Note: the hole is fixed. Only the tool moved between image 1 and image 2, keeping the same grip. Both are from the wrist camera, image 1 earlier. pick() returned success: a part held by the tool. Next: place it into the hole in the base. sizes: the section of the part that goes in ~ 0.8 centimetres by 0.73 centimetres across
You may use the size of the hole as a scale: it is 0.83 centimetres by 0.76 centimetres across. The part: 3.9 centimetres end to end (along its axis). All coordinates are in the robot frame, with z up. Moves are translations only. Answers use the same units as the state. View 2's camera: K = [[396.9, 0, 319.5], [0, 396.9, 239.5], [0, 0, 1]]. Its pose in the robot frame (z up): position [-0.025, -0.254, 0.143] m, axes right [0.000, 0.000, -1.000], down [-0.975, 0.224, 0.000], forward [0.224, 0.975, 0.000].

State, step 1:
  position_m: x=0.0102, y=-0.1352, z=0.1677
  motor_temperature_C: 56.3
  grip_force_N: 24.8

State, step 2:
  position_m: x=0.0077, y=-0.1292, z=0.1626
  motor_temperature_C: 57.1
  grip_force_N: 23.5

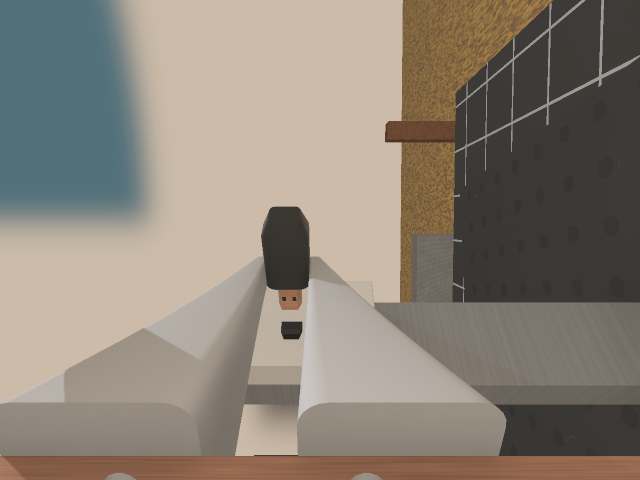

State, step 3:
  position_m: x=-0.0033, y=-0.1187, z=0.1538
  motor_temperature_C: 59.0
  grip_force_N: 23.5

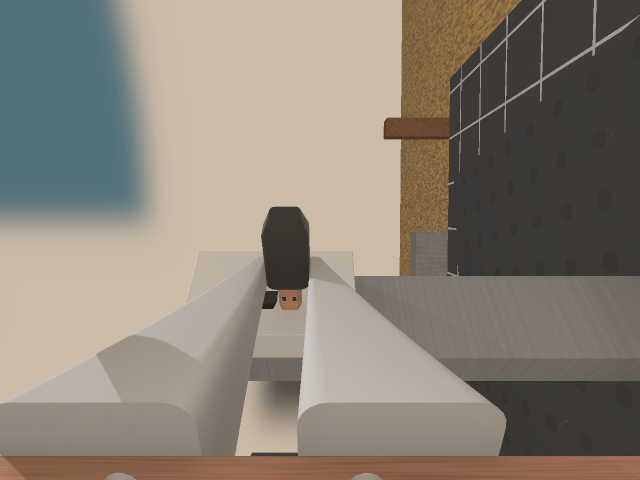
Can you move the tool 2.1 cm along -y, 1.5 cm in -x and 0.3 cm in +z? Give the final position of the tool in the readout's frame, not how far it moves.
x=-0.0183, y=-0.1397, z=0.1568
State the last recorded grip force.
23.5 N
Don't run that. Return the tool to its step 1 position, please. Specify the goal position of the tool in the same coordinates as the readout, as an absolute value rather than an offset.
x=0.0102, y=-0.1352, z=0.1677
